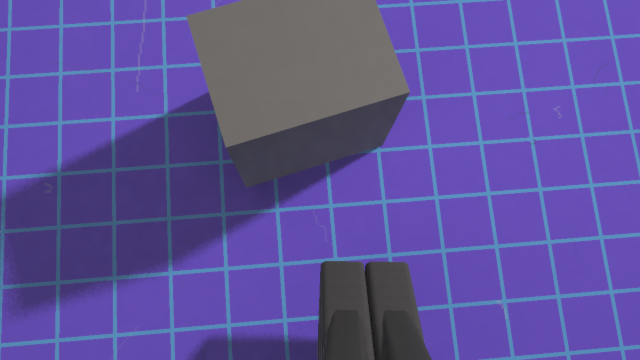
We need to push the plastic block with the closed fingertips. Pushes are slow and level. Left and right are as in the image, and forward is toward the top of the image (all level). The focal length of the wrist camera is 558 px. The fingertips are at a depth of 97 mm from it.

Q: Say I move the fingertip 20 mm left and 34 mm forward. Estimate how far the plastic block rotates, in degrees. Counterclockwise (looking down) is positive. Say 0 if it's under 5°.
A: -36

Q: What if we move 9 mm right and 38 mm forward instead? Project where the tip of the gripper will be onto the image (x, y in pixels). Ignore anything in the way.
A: [403, 100]
